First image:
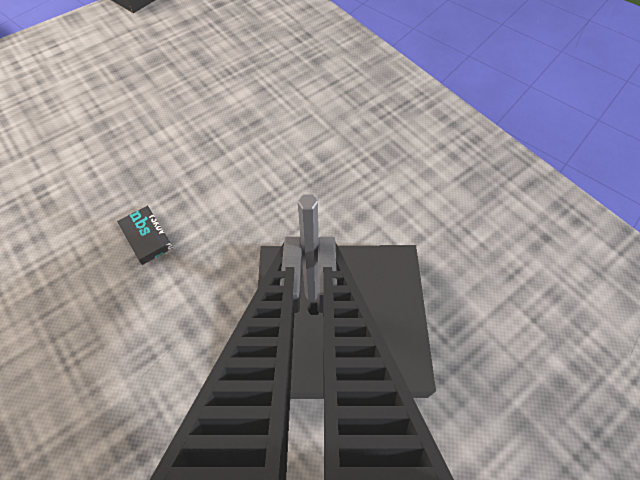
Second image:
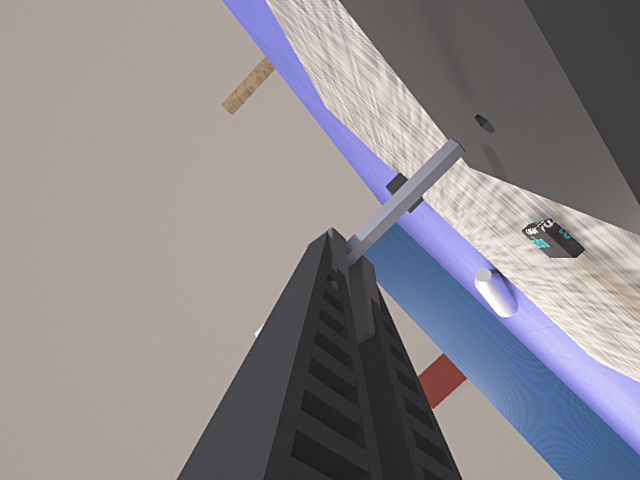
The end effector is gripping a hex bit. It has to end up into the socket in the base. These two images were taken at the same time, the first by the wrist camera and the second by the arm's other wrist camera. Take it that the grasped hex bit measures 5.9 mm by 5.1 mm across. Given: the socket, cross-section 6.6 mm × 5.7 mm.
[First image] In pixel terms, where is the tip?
(311, 295)
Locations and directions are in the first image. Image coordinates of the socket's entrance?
(314, 308)
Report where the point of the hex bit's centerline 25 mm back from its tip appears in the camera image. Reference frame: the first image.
(310, 269)
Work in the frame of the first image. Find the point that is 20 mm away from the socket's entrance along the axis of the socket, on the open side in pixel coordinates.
(313, 290)
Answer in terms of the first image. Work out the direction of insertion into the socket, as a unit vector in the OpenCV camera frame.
[0.00, 0.49, 0.87]
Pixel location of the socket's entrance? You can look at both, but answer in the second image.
(484, 124)
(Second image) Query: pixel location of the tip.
(457, 145)
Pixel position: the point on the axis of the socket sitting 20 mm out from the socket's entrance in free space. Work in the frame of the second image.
(422, 185)
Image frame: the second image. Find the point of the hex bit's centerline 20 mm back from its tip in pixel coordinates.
(398, 204)
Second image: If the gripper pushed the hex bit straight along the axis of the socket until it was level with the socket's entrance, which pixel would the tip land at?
(478, 124)
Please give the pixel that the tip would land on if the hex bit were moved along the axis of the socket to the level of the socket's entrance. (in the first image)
(312, 301)
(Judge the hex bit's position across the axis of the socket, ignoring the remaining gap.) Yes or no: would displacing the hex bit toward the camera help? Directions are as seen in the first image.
Yes
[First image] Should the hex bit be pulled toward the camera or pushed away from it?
pulled
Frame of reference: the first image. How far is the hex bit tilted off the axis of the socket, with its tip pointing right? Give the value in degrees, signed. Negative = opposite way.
0.0
